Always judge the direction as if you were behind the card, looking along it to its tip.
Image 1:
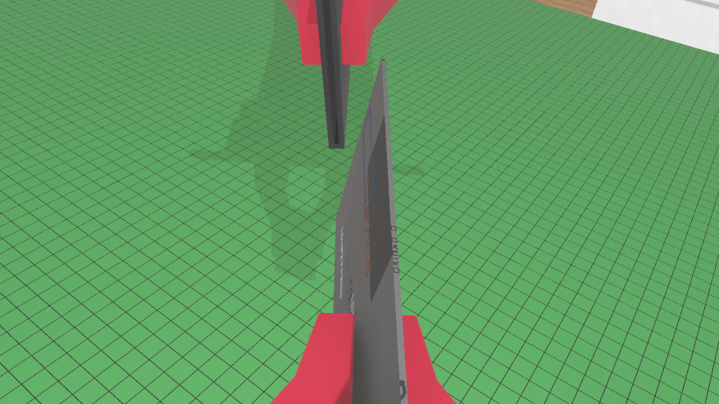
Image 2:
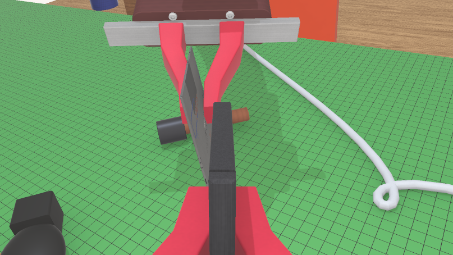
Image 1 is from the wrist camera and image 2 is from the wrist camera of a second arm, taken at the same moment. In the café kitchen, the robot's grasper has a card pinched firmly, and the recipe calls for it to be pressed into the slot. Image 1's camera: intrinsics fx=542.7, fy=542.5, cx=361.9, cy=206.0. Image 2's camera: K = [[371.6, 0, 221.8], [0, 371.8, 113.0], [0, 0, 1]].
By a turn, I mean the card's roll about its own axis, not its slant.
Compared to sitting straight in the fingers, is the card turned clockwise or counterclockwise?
clockwise

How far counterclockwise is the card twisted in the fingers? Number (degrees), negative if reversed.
-12
